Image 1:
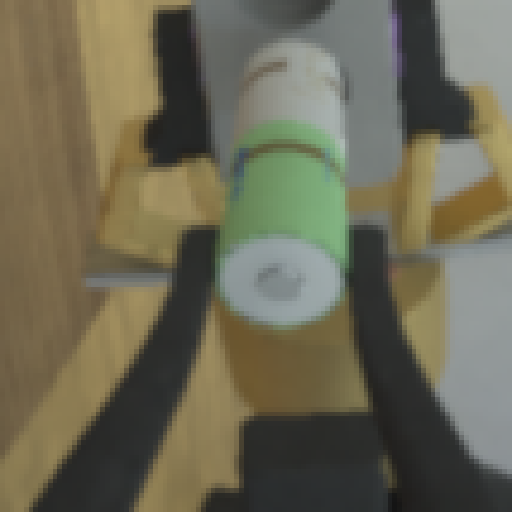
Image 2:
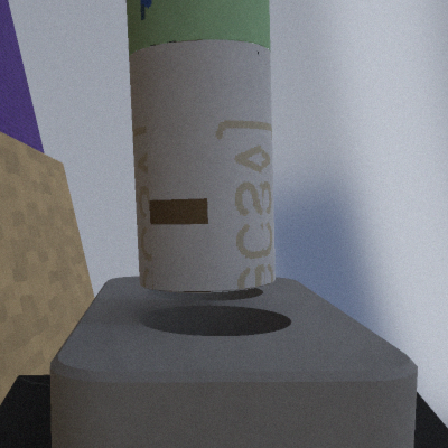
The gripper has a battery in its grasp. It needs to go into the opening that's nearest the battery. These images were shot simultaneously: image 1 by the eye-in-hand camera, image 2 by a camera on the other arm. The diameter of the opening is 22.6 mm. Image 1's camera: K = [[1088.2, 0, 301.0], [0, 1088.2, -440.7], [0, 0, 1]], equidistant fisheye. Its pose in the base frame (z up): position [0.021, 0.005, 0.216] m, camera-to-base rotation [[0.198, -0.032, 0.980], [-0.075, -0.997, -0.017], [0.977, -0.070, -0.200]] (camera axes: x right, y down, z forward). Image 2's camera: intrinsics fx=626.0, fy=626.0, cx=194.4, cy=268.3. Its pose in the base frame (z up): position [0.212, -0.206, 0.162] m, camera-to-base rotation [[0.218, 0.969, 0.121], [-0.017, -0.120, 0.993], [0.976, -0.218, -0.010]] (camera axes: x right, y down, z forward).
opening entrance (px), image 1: (297, 92)
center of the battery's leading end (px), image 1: (292, 82)
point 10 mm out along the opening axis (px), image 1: (299, 114)
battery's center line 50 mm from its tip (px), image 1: (284, 213)
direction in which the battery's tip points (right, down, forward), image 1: [0.02, -0.02, 1.00]
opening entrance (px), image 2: (214, 319)
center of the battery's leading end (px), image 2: (207, 283)
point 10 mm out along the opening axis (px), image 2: (215, 251)
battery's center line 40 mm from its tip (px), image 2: (198, 15)
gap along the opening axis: 4.6 mm
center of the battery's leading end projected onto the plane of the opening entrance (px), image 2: (207, 312)
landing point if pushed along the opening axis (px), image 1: (291, 72)

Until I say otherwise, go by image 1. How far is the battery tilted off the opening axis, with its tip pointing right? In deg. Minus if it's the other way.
3

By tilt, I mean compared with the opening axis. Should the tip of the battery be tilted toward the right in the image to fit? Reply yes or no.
no

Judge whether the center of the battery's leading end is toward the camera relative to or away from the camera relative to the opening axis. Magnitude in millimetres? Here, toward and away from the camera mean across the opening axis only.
toward, 5.1 mm

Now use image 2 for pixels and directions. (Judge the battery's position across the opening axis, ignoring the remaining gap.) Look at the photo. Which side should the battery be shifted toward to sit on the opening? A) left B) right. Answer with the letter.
B

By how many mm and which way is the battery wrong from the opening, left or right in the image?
1.2 mm left

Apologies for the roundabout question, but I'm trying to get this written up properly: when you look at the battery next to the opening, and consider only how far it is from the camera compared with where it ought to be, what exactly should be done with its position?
Move it closer to the camera
